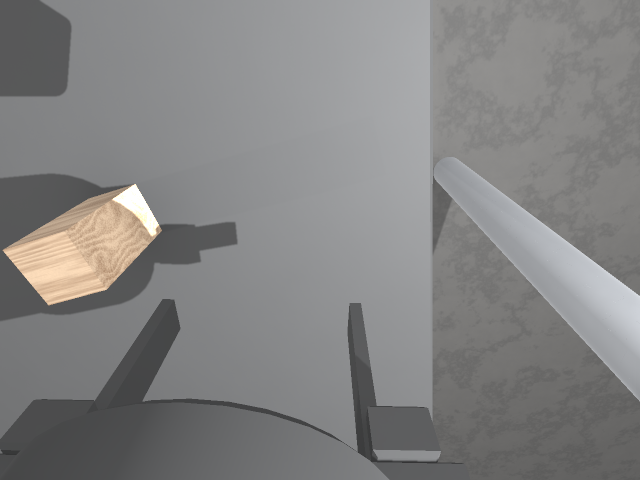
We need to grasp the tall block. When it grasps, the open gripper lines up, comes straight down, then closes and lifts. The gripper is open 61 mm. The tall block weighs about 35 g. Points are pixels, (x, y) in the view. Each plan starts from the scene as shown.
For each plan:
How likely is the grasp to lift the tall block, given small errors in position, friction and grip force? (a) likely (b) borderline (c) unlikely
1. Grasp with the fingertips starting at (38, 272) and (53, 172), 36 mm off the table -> c
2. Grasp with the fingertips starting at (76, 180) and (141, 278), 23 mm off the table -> a
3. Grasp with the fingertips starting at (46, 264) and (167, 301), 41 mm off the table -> c
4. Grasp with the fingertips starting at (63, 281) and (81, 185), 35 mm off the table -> b
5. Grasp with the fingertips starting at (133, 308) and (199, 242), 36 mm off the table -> c
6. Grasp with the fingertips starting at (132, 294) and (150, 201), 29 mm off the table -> c
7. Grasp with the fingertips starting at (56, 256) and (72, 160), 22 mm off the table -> c
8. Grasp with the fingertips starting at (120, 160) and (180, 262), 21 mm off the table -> c
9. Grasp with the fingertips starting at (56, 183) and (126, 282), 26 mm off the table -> a
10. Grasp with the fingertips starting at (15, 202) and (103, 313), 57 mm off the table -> a
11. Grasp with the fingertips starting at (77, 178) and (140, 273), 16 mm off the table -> a
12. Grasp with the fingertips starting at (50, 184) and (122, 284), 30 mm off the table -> a
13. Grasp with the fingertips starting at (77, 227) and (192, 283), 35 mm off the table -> c
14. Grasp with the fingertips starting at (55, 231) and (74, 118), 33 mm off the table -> c
